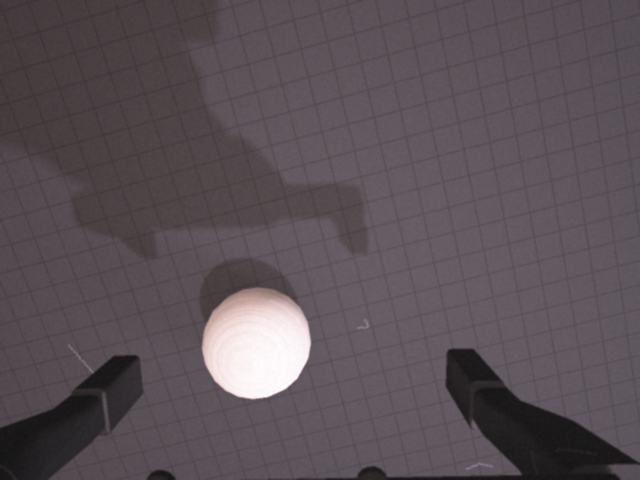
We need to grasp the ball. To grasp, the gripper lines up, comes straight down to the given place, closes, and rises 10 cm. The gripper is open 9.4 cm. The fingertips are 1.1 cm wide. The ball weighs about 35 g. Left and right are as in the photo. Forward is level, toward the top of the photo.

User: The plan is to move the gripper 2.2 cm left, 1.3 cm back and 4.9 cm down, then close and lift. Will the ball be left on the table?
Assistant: No.

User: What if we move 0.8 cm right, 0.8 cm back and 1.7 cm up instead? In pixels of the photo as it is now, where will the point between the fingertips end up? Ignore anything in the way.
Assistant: (319, 431)

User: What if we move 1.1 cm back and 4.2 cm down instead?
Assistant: (301, 345)
